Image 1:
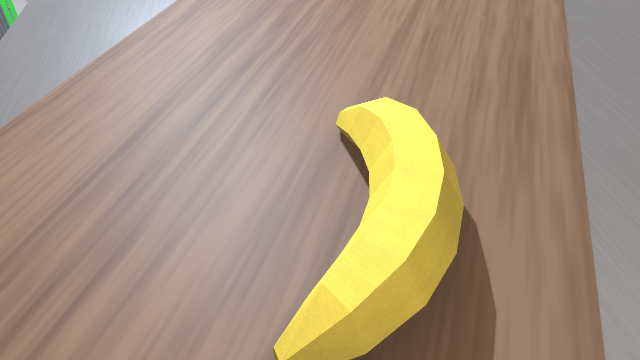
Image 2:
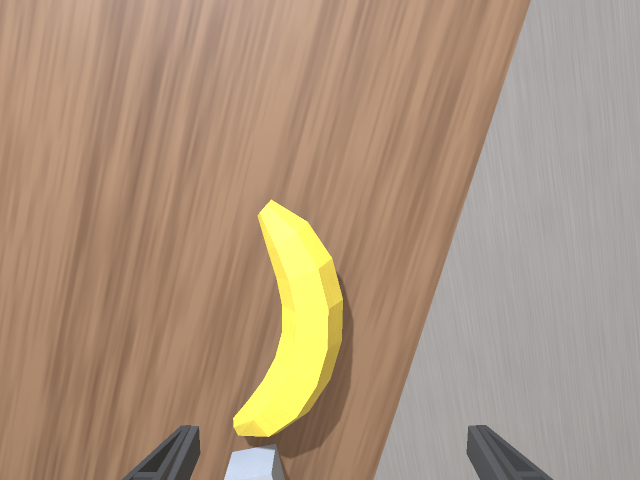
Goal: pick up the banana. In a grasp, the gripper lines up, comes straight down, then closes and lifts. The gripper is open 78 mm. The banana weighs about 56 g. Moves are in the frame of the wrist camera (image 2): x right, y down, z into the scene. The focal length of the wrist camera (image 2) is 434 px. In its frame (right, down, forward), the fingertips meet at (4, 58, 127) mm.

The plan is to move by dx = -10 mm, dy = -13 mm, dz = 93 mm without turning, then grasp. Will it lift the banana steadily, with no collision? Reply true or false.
true
